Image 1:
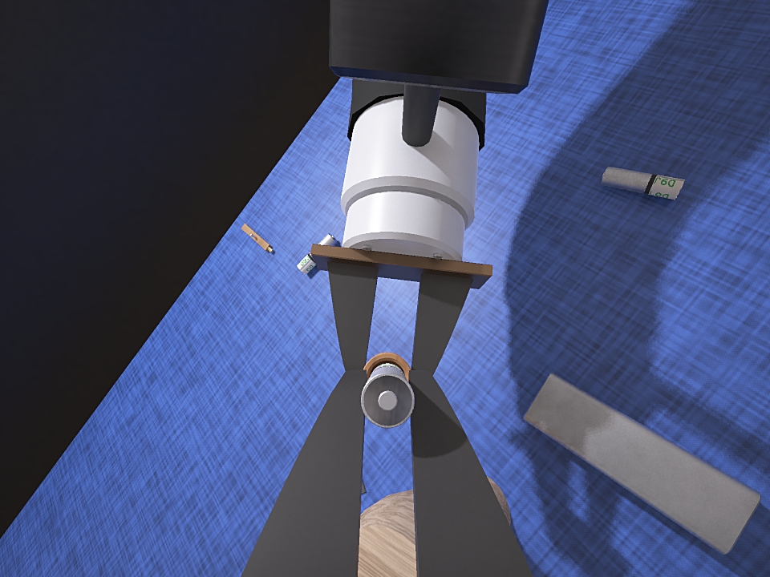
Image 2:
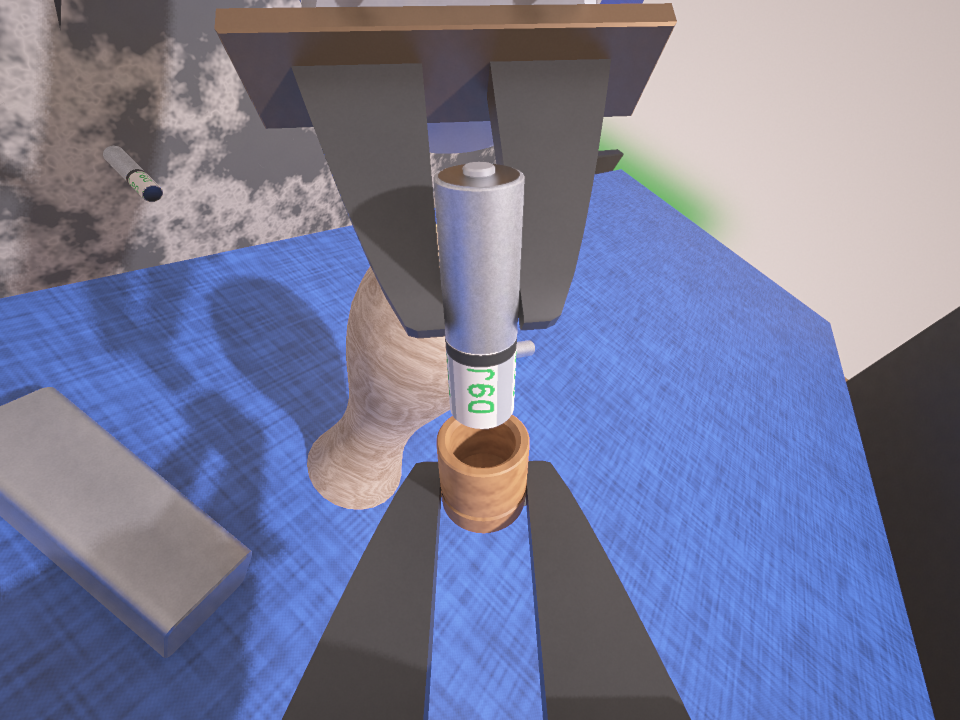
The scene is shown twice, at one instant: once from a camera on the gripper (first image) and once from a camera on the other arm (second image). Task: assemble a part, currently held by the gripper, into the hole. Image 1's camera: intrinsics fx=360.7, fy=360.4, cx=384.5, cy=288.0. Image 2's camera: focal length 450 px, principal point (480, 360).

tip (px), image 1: (387, 381)
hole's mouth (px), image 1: (387, 379)
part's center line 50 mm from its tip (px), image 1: (387, 400)
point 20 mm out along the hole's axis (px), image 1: (387, 384)
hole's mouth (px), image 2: (482, 438)
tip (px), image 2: (481, 406)
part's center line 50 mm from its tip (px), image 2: (478, 174)
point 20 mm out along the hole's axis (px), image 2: (482, 373)
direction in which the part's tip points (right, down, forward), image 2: [0.01, 0.79, 0.61]
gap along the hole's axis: 10 mm
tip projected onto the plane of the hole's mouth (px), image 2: (482, 438)
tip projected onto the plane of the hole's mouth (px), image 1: (387, 379)

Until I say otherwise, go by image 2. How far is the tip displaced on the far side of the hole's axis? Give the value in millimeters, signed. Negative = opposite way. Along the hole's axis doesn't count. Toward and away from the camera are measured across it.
0

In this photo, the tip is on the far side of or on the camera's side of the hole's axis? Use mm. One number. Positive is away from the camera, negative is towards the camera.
0
